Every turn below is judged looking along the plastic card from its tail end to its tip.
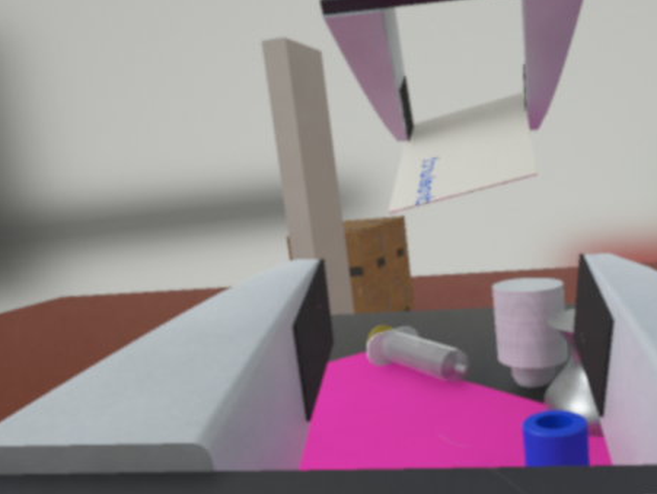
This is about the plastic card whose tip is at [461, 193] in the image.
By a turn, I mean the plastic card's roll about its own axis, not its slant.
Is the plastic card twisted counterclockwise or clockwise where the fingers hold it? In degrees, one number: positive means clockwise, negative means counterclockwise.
10
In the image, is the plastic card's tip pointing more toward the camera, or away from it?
toward
